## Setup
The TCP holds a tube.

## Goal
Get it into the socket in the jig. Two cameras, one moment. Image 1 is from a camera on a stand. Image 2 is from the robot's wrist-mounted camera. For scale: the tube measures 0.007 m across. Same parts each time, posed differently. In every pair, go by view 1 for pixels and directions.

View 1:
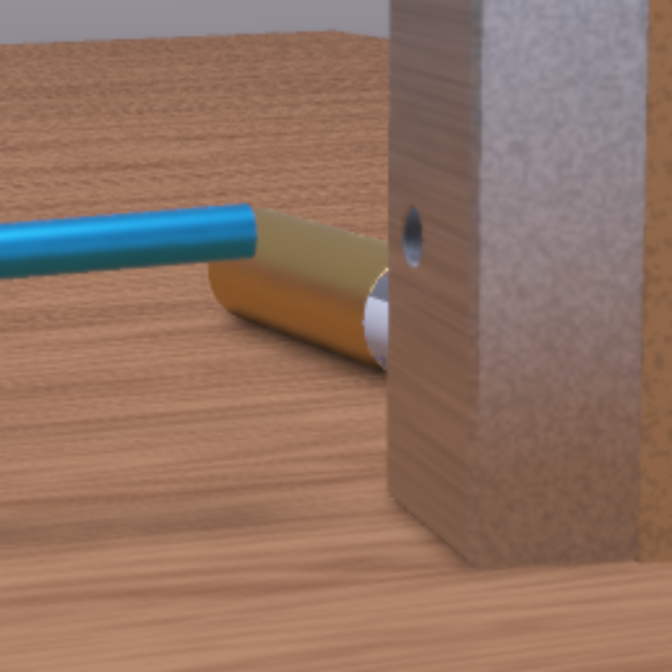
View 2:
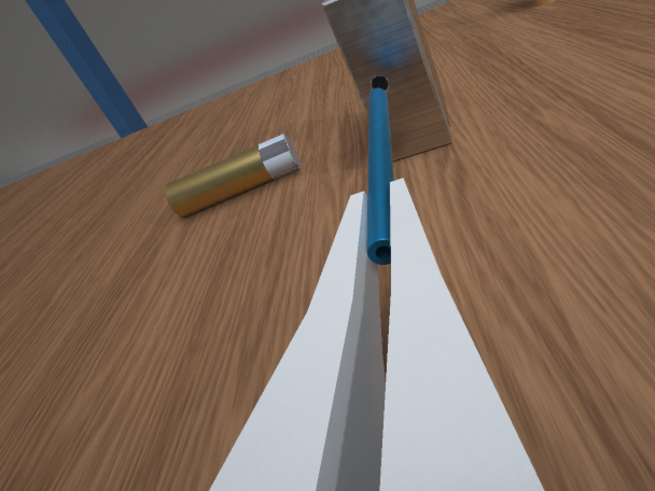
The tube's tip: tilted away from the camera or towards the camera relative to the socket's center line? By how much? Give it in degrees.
3° away
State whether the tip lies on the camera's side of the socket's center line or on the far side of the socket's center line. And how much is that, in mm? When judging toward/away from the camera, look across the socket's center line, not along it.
1.5 mm to the camera's side
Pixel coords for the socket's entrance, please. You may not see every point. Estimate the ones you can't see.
(412, 235)
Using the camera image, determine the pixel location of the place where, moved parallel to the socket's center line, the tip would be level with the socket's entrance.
(415, 224)

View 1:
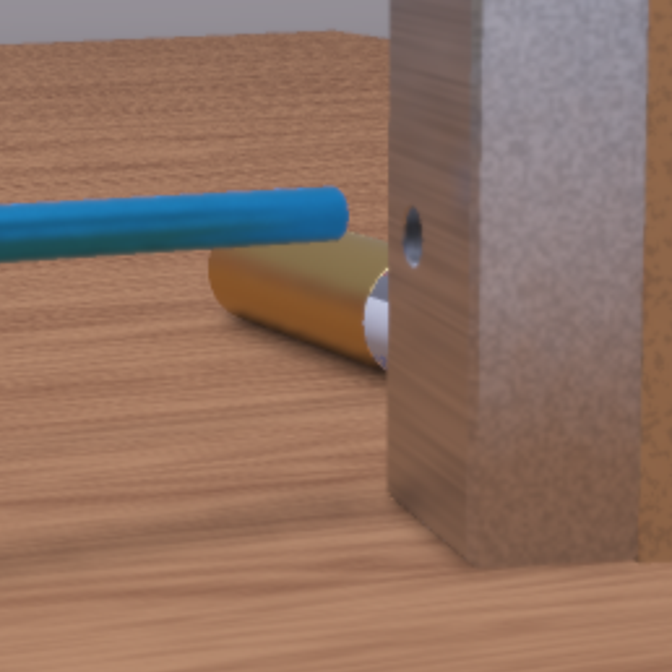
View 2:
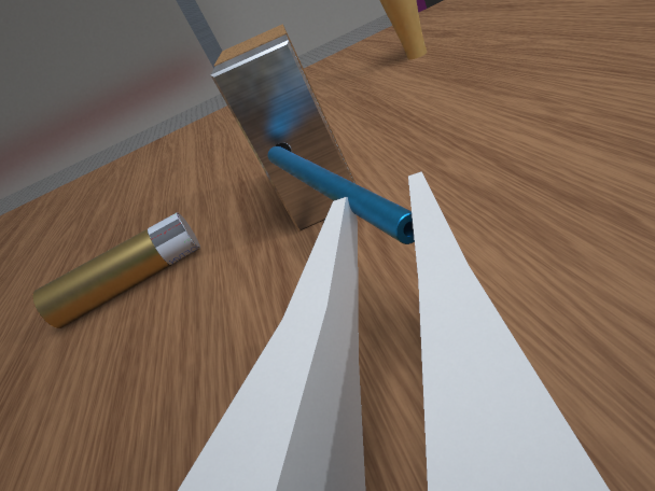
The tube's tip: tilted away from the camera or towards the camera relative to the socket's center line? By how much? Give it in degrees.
18° away
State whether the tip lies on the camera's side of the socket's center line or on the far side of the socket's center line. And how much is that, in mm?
0.8 mm to the far side
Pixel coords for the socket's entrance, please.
(412, 235)
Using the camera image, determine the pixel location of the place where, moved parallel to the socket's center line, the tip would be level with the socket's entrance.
(408, 210)

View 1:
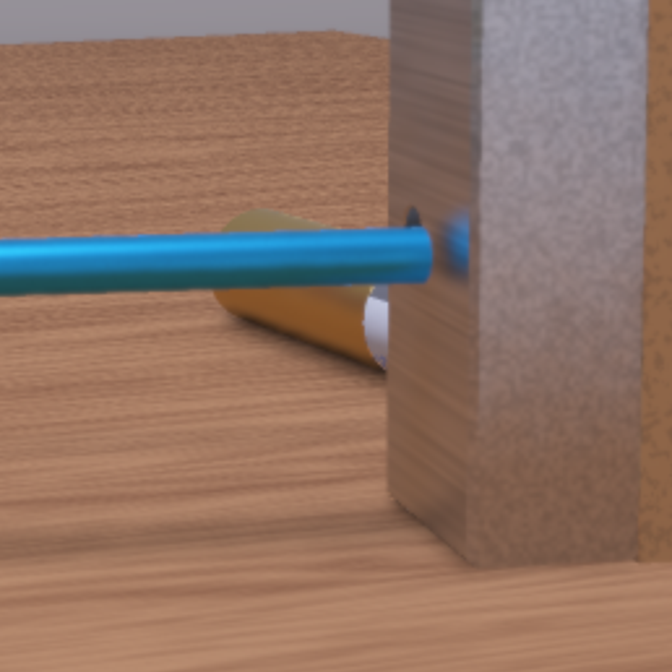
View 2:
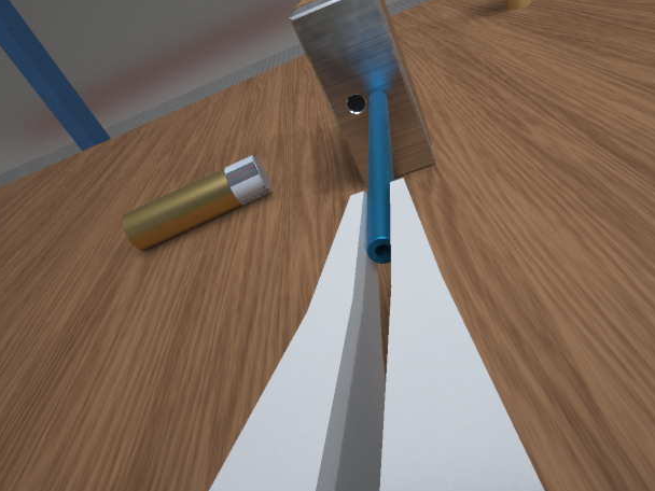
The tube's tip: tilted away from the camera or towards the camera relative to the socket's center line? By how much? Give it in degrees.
0°
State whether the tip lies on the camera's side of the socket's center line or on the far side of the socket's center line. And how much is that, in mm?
8.5 mm to the camera's side
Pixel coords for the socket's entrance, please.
(412, 235)
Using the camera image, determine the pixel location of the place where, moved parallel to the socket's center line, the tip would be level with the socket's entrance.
(435, 254)

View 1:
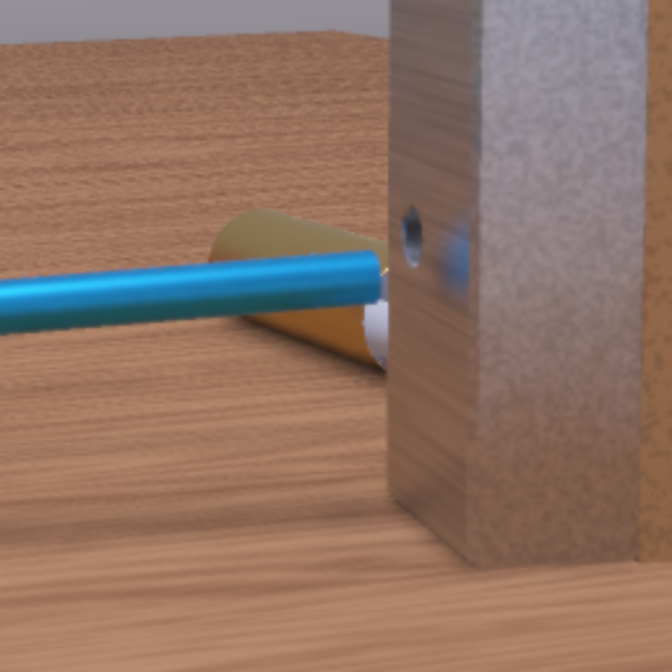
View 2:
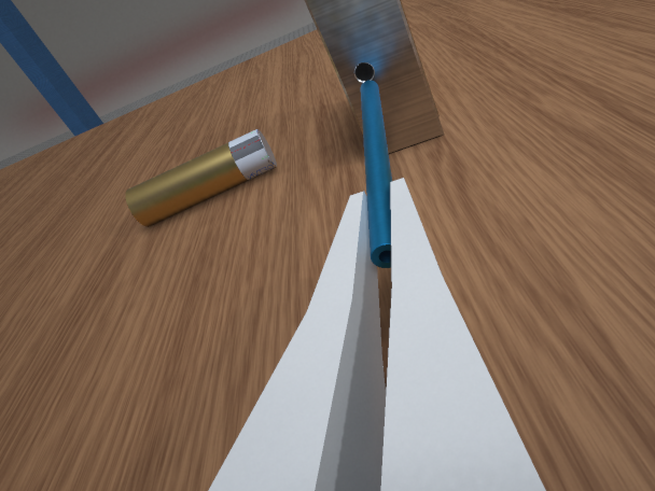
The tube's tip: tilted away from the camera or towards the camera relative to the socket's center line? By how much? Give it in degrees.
1° away
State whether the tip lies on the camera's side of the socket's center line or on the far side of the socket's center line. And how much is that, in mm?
0.8 mm to the far side
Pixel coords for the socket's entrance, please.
(412, 235)
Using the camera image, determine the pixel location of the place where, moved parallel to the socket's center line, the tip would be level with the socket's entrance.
(412, 275)

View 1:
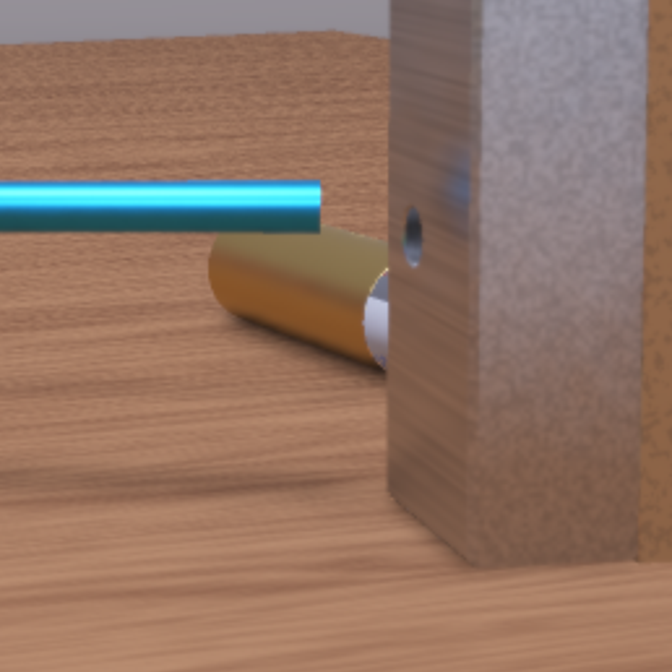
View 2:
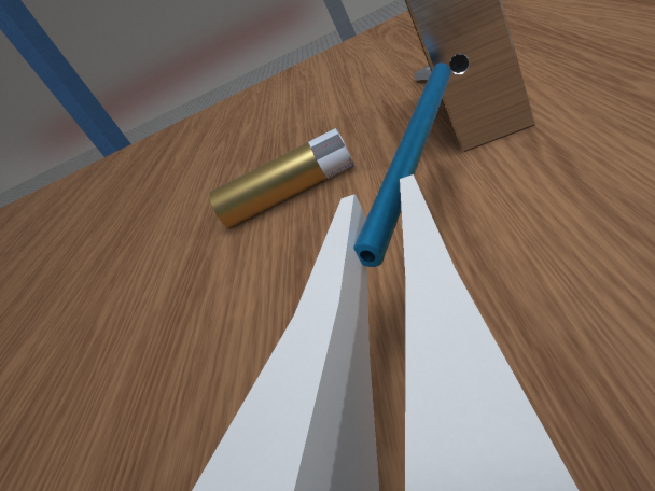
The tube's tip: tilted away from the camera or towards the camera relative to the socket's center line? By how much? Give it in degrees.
17° towards
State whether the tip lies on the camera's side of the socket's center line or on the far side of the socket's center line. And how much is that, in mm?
7.0 mm to the far side
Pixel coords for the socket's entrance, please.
(412, 235)
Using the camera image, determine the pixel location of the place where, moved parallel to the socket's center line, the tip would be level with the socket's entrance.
(393, 204)
